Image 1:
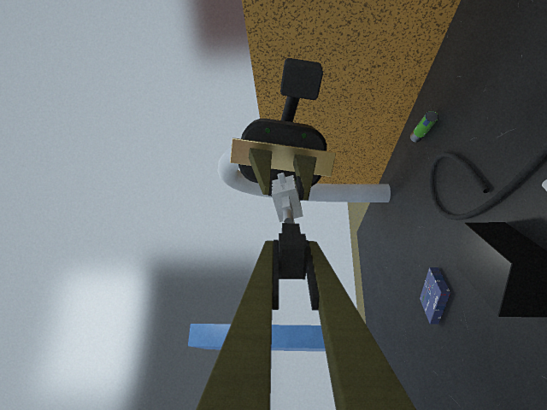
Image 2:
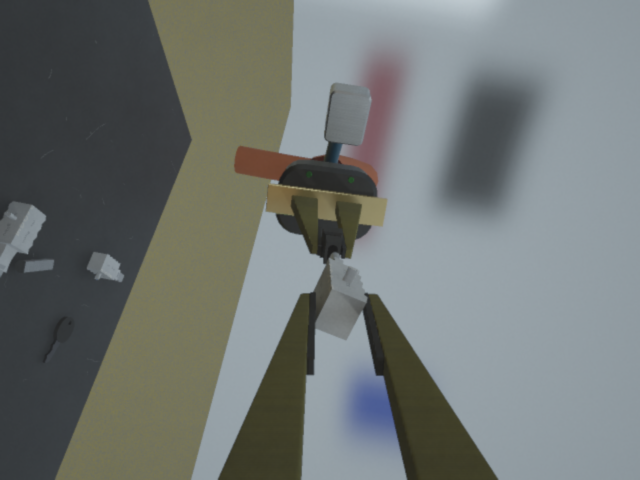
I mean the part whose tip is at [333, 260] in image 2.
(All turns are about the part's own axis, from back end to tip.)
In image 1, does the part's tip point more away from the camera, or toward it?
toward
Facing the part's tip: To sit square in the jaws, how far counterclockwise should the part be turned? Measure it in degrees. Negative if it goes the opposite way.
-24
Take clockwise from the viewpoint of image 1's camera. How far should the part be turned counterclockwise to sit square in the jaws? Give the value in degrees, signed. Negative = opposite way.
-24
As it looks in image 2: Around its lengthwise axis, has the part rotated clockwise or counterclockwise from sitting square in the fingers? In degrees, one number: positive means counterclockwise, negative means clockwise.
-24
